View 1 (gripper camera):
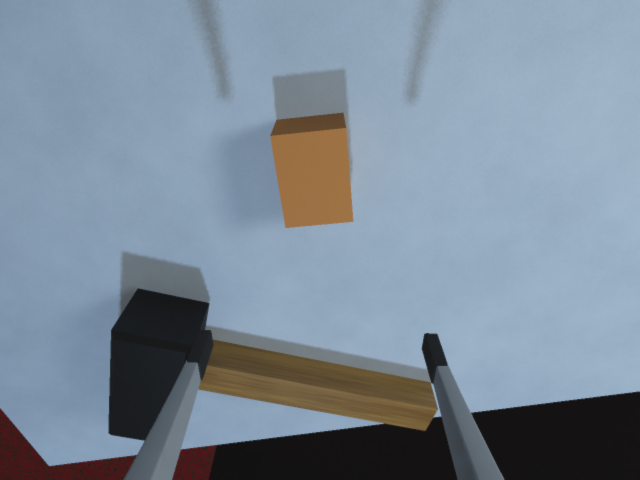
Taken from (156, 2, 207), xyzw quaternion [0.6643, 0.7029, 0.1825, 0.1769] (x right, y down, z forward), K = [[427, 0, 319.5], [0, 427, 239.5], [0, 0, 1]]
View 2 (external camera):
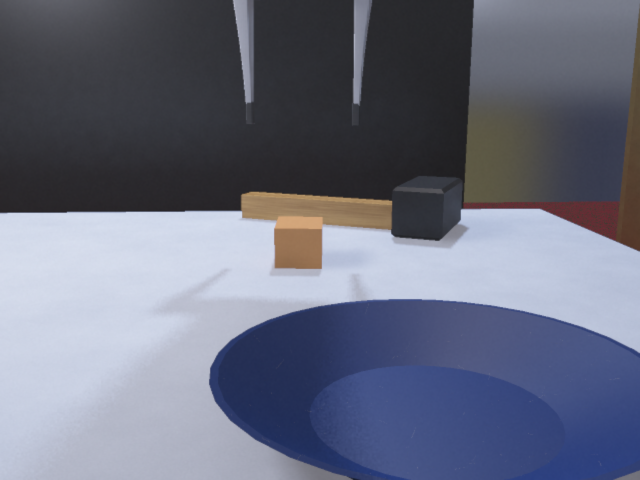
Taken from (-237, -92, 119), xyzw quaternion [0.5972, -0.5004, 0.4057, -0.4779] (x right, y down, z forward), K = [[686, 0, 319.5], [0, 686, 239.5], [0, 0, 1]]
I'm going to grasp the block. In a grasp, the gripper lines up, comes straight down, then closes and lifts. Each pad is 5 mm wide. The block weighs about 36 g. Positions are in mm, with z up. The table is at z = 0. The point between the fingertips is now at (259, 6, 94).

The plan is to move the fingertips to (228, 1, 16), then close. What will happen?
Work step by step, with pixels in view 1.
Open fingertips: (235, 171) and (390, 173)
Their height above the table: 16 mm
Way in: clear.
The fingers overlap it by 12 mm from their tips.
Width at the pads: 32 mm
Once gripped, the pads press on it about 5° from head-on.
Weight: about 36 g
Center of mass: (314, 170), 1 mm horizontally from the middle of where it's gripped
The pads can hold that.
Answer: It's held firmly, and lifts cleanly.
